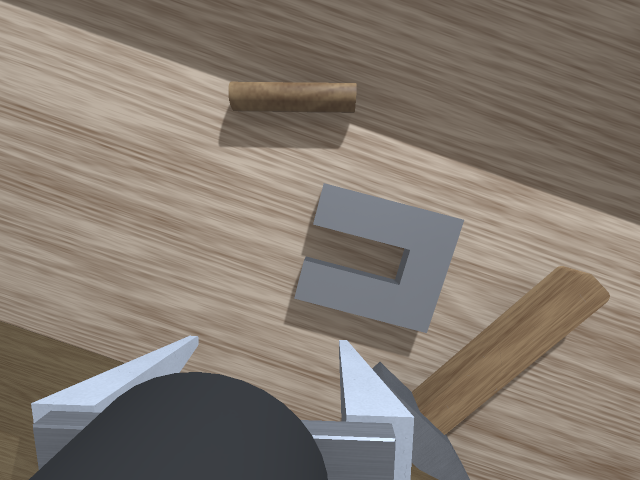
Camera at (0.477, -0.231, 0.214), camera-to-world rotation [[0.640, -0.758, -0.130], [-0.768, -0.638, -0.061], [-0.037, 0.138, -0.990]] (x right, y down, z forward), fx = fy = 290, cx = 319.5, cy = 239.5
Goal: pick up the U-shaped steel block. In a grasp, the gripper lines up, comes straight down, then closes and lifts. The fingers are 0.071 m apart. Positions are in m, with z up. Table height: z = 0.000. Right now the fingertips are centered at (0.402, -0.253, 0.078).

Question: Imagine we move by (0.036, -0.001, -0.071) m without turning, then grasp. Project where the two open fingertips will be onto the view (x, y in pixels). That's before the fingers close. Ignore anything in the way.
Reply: (271, 259) and (368, 261)

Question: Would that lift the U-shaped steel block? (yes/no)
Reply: no
